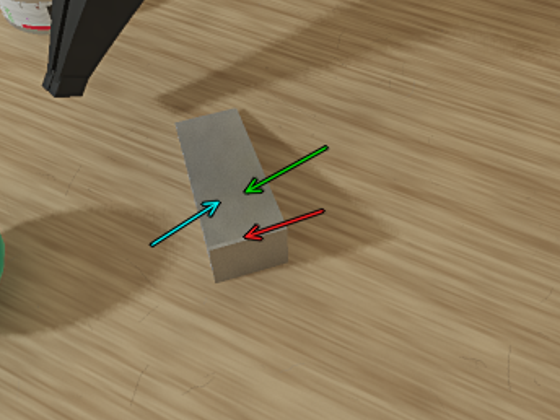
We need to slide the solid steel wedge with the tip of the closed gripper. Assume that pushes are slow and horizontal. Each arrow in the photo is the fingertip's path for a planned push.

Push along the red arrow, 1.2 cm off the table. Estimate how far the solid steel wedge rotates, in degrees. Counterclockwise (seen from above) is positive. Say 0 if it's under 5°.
-24
